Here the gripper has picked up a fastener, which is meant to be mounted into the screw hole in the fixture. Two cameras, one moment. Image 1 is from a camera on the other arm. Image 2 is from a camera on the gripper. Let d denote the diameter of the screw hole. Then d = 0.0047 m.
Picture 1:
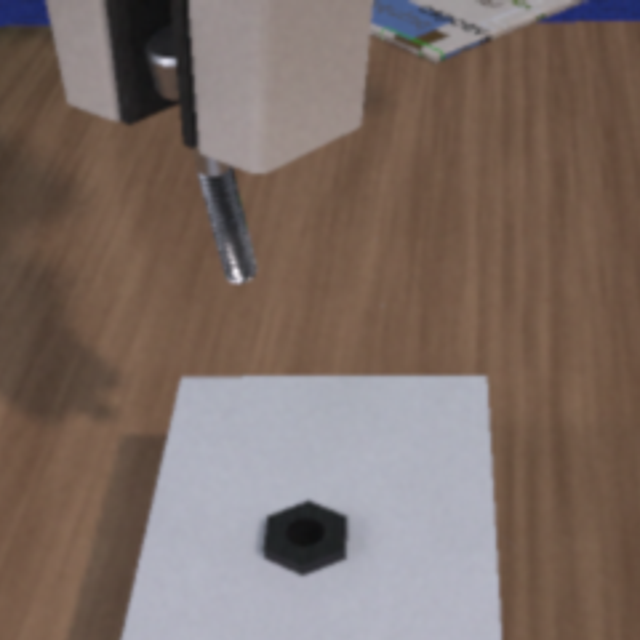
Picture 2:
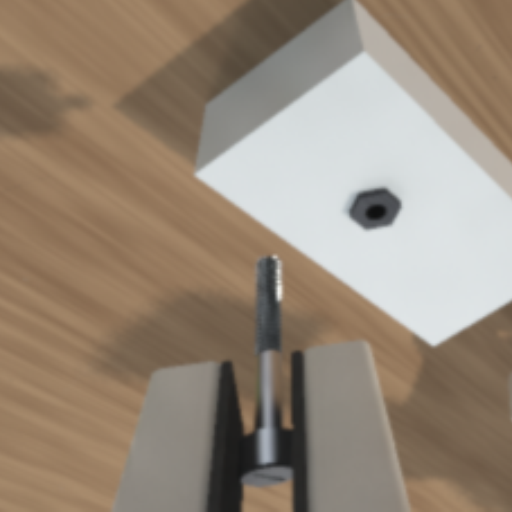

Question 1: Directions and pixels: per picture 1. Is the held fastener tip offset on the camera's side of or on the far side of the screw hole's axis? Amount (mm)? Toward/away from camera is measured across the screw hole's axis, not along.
far side, 24 mm
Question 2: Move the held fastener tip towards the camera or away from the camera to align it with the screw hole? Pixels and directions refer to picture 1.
towards
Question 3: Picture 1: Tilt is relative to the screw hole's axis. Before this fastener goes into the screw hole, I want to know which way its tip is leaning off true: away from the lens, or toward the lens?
Away from the lens
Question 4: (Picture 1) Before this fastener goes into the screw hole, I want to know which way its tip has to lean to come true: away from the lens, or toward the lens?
Toward the lens
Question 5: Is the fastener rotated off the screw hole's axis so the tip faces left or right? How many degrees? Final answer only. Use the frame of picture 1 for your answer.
right, 6°
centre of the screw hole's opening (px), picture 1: (305, 532)
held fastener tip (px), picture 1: (241, 273)
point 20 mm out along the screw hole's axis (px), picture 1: (293, 393)
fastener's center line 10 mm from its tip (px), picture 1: (222, 199)
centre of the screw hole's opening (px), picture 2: (376, 212)
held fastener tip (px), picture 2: (268, 261)
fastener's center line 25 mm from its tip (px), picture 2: (268, 447)
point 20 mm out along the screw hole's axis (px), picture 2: (392, 302)
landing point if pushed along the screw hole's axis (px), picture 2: (269, 173)
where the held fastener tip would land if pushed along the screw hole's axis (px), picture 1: (257, 406)
